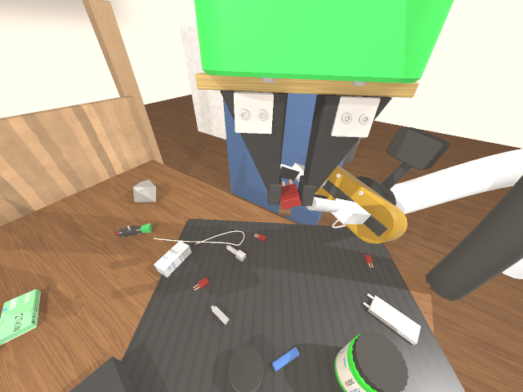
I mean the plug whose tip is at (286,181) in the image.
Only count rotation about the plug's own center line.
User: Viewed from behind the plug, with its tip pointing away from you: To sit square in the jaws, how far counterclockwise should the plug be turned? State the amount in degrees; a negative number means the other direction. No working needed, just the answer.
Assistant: -20

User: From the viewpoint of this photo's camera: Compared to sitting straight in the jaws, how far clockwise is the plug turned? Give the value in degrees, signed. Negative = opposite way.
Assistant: -20

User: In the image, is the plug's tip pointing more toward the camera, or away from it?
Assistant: away
